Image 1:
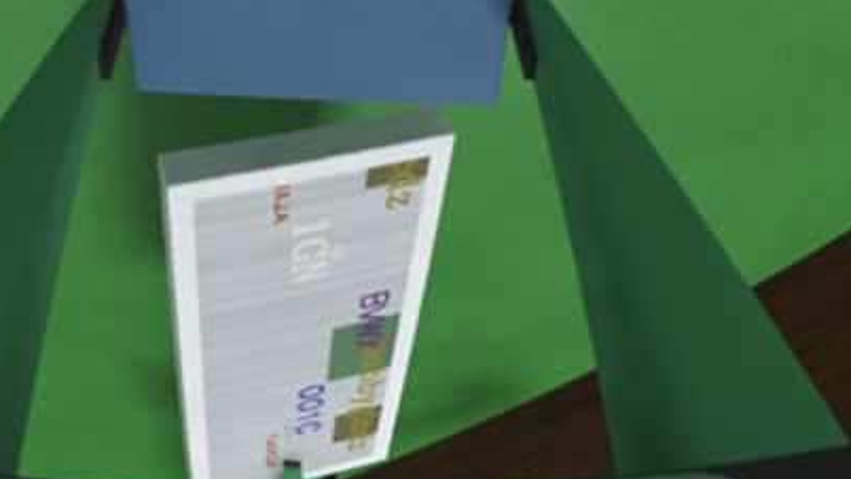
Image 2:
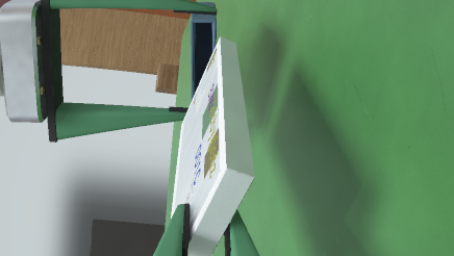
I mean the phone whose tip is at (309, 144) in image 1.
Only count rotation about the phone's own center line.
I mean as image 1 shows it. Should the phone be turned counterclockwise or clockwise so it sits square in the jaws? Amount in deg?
Clockwise, 22°
